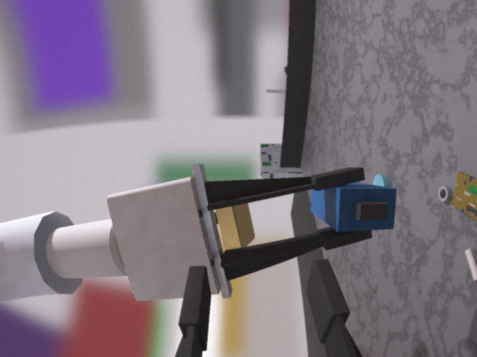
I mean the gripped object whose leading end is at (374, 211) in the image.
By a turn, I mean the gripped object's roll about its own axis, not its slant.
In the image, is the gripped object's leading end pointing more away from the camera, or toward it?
Toward

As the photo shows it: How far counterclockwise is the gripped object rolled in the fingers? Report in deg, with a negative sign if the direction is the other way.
-12
